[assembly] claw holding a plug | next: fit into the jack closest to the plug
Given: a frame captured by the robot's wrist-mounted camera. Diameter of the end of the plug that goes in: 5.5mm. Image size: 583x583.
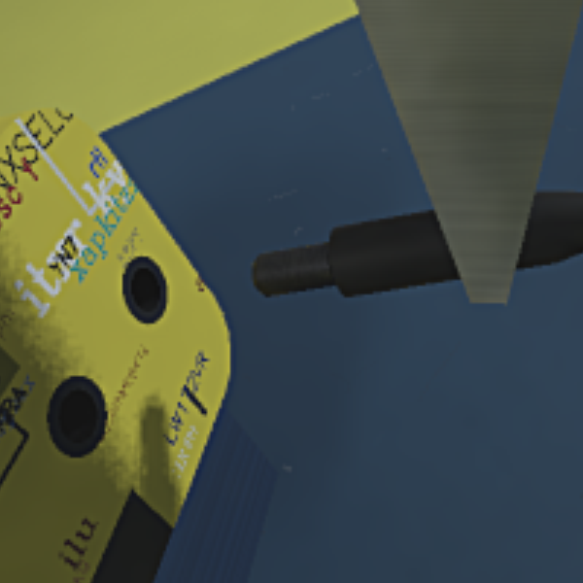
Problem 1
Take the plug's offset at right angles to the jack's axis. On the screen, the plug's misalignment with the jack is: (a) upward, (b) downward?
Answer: (b) downward
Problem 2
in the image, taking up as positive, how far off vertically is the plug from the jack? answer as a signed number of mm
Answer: -0.7 mm
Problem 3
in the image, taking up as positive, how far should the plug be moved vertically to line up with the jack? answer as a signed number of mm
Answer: +0.7 mm
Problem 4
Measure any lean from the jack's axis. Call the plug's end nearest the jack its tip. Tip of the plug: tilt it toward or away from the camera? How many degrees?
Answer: Away, 3.6°
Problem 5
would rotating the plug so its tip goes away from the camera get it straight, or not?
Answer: yes
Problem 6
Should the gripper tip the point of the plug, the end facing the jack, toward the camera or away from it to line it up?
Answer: Away from it
